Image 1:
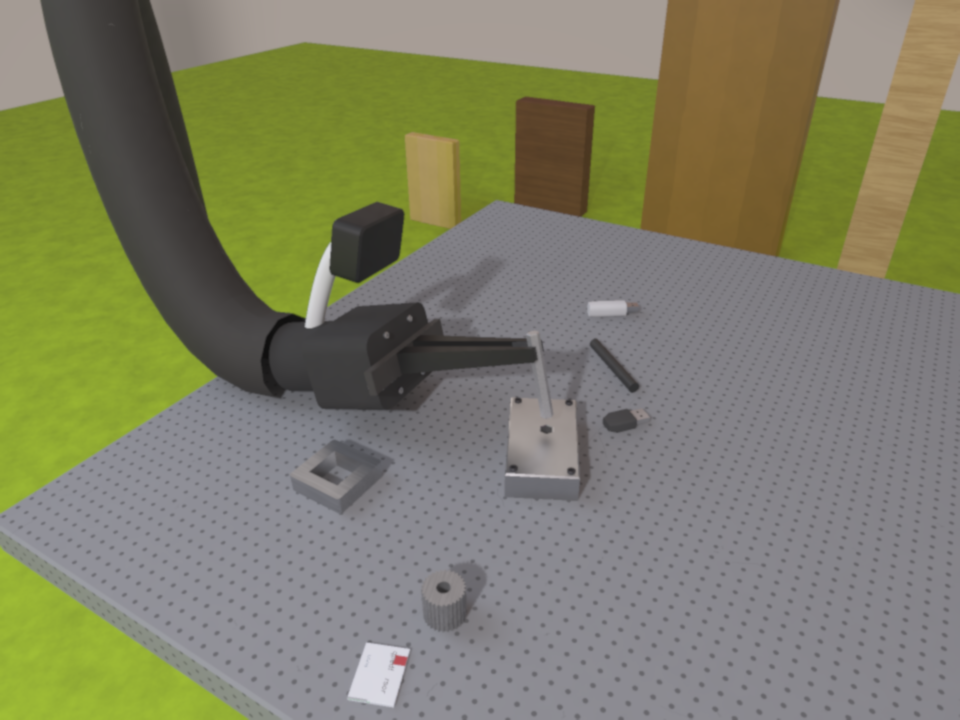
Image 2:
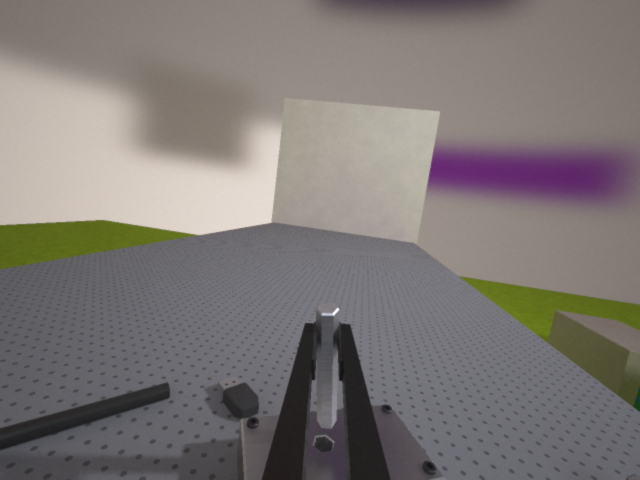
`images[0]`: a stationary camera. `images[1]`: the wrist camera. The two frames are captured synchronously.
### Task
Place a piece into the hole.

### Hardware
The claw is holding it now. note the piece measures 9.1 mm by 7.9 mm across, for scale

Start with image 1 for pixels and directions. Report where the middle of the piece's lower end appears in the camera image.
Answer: (547, 416)
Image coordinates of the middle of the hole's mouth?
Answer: (546, 429)
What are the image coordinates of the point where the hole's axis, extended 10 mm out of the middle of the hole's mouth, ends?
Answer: (547, 418)
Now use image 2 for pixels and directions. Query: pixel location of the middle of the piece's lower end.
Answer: (326, 421)
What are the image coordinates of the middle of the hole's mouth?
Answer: (323, 443)
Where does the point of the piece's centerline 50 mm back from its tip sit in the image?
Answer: (327, 334)
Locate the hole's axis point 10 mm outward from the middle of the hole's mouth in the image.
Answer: (326, 424)
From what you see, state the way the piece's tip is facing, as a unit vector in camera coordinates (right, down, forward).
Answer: [0.00, 0.93, 0.38]
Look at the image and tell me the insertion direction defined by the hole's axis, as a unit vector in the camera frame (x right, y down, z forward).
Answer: [-0.13, 0.98, 0.14]
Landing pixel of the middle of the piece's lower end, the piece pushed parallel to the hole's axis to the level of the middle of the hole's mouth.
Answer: (323, 442)
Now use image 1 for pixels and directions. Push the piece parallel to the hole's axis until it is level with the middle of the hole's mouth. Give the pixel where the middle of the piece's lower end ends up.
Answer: (546, 429)
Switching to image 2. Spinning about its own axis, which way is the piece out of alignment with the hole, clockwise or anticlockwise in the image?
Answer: It's out clockwise.
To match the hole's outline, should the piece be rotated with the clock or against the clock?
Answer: against
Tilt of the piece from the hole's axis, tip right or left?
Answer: Right
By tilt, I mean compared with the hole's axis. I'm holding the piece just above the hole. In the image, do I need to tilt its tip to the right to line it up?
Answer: No
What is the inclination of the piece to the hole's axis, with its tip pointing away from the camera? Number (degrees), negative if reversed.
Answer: 15
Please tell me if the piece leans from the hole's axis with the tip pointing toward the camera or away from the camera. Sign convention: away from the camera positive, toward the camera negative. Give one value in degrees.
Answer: 15
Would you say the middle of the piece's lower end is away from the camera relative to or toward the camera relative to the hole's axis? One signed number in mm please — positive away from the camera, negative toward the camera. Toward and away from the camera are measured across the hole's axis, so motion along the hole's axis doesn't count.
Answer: 0.2
